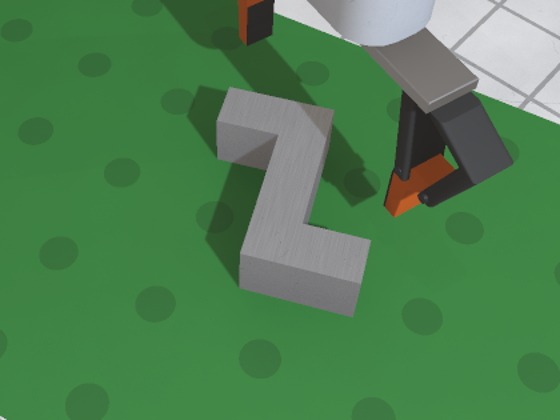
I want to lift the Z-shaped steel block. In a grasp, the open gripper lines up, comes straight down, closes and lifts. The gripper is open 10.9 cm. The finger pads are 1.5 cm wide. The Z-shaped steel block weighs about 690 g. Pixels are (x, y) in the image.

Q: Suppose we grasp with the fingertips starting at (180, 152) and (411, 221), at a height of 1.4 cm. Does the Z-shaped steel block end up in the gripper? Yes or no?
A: Yes
